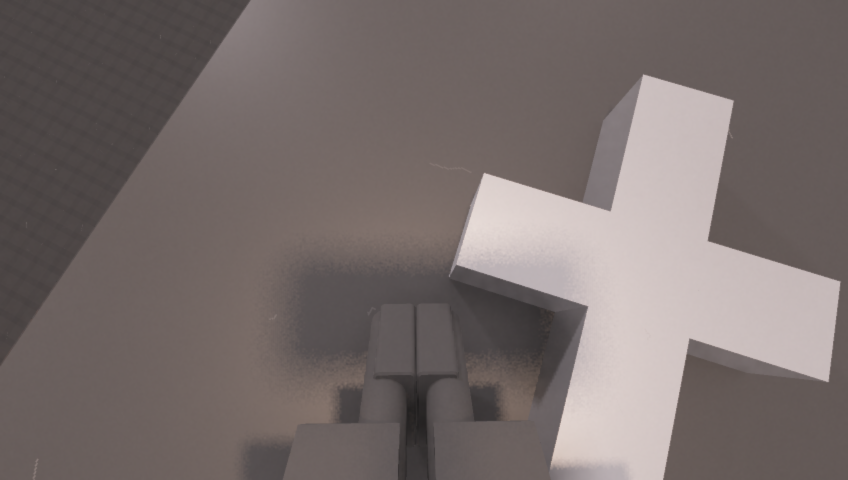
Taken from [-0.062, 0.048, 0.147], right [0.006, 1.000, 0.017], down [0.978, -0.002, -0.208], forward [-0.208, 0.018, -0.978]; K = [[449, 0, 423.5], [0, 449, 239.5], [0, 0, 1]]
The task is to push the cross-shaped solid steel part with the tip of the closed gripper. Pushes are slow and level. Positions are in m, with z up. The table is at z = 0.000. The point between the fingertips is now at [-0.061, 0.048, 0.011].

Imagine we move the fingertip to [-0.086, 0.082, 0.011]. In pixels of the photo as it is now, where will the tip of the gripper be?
[525, 253]

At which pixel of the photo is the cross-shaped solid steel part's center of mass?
[624, 279]

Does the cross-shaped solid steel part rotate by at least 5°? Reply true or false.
true
